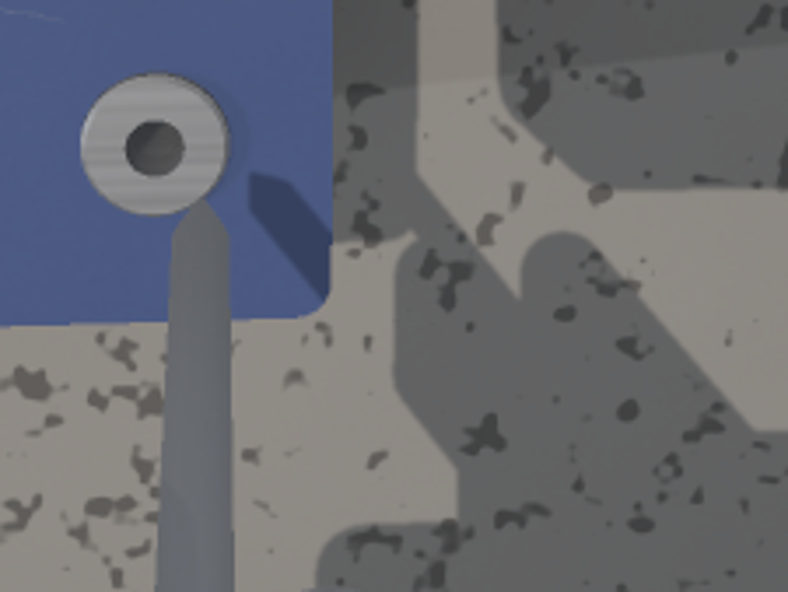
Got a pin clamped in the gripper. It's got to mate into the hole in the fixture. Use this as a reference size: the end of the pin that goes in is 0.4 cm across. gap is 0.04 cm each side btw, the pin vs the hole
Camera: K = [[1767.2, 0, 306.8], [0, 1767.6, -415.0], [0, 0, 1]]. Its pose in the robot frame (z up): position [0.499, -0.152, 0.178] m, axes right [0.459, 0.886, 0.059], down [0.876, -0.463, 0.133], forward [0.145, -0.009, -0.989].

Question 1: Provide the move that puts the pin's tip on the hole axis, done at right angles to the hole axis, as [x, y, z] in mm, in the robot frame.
[0.4, -4.4, 0.0]

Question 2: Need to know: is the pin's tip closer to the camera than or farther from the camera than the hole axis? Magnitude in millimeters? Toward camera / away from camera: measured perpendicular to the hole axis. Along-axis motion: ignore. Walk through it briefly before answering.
Leading end at [201, 200], hole at [154, 148]
Gap along the axis ≈ 13.6 mm
Pushed straight in, it lands at [201, 119]
Its miss has a component of 29.5 px closer to the camera
Scale that way ≈ 11.87 px/mm
Offset = 29.5 / 11.87 = 2.5 mm
So: closer, 2.5 mm

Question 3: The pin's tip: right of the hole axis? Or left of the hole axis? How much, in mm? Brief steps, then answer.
Leading end at [201, 200], hole at [154, 148]
Gap along the axis ≈ 13.6 mm
Pushed straight in, it lands at [201, 119]
Its miss has a component of 45.3 px right
Scale that way ≈ 12.51 px/mm
Offset = 45.3 / 12.51 = 3.6 mm
So: right, 3.6 mm

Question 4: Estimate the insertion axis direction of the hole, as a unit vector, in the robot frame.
[0.00, 0.00, -1.00]

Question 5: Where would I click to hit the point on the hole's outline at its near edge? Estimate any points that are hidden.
[155, 120]

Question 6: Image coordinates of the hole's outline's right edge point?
[184, 149]

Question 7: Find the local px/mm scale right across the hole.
12.5

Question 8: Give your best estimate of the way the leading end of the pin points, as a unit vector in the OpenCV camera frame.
[-0.05, -0.13, 0.99]

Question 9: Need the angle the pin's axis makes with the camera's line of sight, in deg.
27 degrees

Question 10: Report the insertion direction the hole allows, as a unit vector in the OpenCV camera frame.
[-0.06, -0.13, 0.99]

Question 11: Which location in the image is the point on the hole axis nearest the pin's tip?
[150, 232]

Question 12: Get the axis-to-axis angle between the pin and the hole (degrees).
0 degrees
